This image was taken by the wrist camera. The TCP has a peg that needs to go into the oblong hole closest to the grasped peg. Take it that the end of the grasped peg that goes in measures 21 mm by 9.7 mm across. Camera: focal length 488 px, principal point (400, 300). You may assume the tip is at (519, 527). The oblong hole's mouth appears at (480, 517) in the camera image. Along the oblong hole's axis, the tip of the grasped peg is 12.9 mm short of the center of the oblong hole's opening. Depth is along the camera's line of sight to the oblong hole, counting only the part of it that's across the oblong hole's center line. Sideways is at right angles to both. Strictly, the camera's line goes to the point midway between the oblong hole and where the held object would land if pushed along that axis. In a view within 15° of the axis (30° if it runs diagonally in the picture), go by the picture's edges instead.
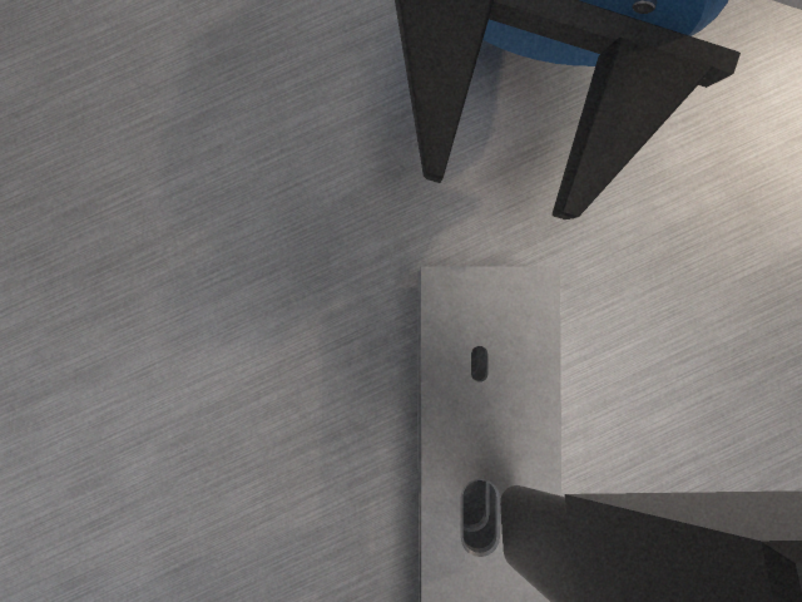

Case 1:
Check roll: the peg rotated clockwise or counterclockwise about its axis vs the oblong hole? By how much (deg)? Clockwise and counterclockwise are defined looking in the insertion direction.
0°
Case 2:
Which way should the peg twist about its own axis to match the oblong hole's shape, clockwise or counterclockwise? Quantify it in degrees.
0°
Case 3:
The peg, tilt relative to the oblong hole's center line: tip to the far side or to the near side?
Far side
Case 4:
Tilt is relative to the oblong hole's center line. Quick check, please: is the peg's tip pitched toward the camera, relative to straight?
No
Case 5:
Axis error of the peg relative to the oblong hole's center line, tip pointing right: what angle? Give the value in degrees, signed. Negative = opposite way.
-8
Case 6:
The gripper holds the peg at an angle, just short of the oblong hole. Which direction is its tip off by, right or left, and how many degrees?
Left, 8 degrees
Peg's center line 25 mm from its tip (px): (550, 544)
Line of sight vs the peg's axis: 17°
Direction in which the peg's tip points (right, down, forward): [-0.04, 0.29, 0.96]
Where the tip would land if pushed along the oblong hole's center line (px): (508, 507)
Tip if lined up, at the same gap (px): (489, 538)
